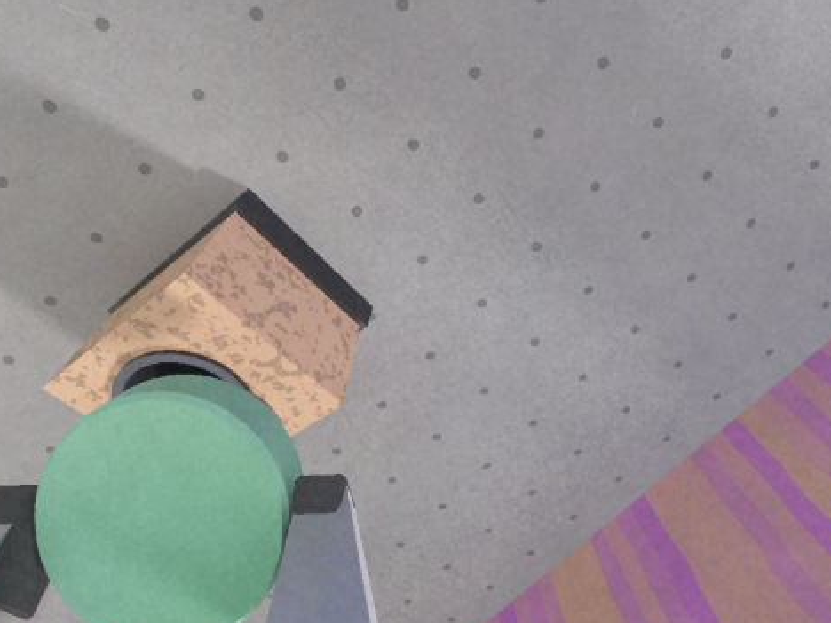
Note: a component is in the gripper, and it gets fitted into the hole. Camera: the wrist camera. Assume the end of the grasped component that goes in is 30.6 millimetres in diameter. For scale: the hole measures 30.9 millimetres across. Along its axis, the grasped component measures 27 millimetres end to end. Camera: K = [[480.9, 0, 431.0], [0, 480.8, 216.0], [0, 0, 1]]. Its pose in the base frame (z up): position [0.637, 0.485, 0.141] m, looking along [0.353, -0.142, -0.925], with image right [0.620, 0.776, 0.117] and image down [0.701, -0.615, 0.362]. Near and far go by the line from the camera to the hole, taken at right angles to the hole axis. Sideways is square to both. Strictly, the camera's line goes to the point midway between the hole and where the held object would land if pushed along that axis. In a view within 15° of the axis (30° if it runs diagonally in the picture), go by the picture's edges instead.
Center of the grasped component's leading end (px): [230, 443]
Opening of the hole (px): [184, 407]
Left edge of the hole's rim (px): [123, 385]
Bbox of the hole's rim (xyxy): [122, 362, 244, 447]
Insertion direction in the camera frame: [0.00, -0.45, 0.89]
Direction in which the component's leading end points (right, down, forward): [0.02, -0.02, 1.00]
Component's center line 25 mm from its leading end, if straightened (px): [176, 569]
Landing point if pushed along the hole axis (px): [255, 384]
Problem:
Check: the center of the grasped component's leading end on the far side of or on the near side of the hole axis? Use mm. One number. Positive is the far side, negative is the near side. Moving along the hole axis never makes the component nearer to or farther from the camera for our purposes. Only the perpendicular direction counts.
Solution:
-17
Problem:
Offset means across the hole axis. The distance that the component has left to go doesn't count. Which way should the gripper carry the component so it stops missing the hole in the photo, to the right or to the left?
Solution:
It should carry it to the left.
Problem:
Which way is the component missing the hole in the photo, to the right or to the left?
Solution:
It's missing it to the right.
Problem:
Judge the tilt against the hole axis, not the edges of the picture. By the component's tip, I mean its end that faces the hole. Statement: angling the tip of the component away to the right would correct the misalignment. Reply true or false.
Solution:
false
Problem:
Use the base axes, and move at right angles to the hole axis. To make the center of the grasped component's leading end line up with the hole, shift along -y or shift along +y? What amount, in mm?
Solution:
-y, 20 mm
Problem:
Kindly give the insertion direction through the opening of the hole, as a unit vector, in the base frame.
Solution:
[0.00, 0.15, -0.99]
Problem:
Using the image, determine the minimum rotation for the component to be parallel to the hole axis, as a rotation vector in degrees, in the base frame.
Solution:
[15, 21, 3]
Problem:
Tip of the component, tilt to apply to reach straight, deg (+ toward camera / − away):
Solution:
22°
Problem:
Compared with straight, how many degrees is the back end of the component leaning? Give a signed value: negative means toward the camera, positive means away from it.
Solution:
-22°
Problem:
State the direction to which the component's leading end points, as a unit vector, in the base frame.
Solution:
[0.35, -0.11, -0.93]
